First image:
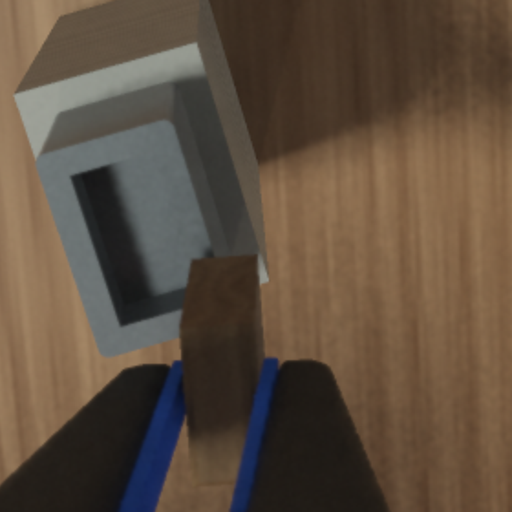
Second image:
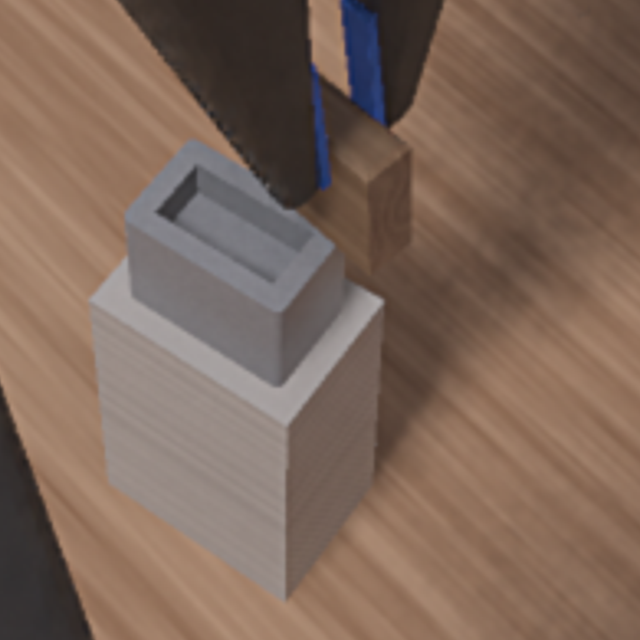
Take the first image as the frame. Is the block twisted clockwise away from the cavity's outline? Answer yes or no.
Yes

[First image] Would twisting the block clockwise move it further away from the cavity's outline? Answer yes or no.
Yes

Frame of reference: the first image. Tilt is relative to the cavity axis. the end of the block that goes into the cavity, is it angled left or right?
right

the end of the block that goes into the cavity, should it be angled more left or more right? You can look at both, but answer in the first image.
left

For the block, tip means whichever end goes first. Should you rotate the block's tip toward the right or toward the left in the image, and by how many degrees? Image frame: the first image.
Toward the left, 2°

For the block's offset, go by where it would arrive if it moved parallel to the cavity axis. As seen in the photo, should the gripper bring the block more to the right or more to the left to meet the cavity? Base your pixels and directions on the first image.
It should bring it more to the left.

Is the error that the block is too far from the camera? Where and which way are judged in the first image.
Yes

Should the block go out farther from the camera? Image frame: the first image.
No

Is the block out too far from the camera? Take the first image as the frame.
Yes
